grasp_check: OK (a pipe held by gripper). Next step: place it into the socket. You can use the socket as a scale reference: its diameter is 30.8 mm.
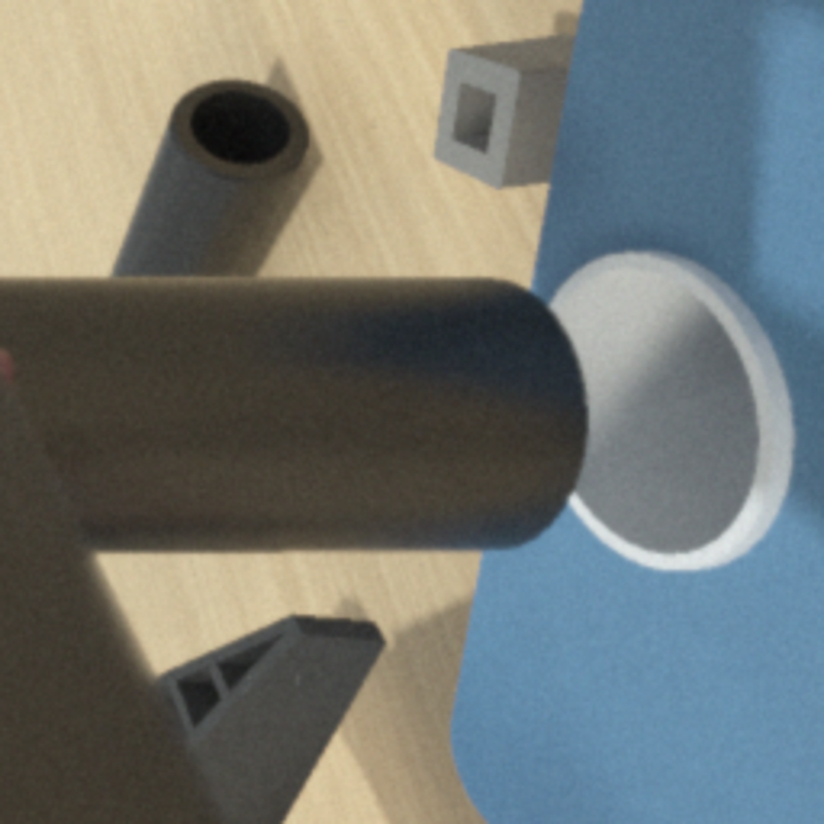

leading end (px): x=481, y=413
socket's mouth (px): x=637, y=411
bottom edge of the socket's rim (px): x=667, y=554
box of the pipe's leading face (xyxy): [396, 278, 587, 551]
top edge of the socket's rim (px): x=609, y=271
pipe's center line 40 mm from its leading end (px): x=121, y=414
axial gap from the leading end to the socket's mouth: 15 mm
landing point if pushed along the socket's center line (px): x=623, y=397
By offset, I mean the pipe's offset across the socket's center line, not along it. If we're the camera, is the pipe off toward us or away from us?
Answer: away from us
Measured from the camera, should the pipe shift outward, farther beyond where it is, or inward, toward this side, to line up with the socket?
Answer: Inward
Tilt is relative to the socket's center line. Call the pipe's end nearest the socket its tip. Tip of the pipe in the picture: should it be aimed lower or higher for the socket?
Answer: higher
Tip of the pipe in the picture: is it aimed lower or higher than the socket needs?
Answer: lower
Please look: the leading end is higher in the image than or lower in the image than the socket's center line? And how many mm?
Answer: higher, 2 mm
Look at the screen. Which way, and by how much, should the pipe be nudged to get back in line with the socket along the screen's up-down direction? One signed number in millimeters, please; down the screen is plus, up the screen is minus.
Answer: +2 mm
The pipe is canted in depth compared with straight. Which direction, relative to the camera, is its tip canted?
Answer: Away from the camera
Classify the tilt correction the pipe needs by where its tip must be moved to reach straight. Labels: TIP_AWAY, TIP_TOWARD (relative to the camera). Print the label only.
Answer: TIP_TOWARD
